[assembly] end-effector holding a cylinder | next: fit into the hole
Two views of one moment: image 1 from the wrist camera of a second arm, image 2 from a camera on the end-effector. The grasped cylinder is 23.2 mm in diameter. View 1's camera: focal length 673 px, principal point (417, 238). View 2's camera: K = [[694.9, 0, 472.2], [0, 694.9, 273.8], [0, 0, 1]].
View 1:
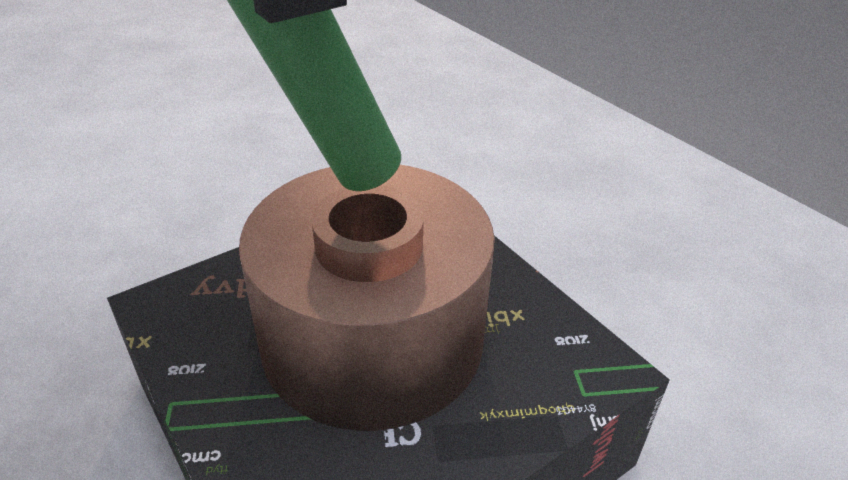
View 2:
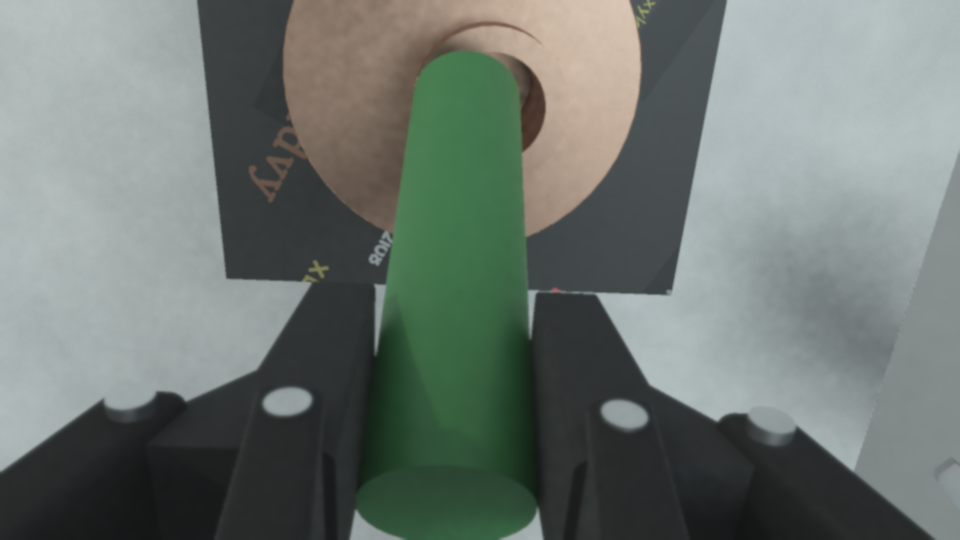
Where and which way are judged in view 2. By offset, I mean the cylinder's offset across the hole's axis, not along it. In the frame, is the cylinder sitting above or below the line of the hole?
Above

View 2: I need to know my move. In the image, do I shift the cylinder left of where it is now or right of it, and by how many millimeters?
Right of it, 6.1 mm

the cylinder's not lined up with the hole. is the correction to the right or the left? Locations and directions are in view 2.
to the right

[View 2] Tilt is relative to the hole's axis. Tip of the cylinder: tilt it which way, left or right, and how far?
2.4° to the left

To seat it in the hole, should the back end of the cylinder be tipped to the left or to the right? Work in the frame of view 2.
right

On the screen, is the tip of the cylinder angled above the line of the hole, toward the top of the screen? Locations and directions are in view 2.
Yes

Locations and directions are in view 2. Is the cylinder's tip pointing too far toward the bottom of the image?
No

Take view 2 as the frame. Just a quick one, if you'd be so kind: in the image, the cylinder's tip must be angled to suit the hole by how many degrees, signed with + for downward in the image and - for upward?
+22.3°
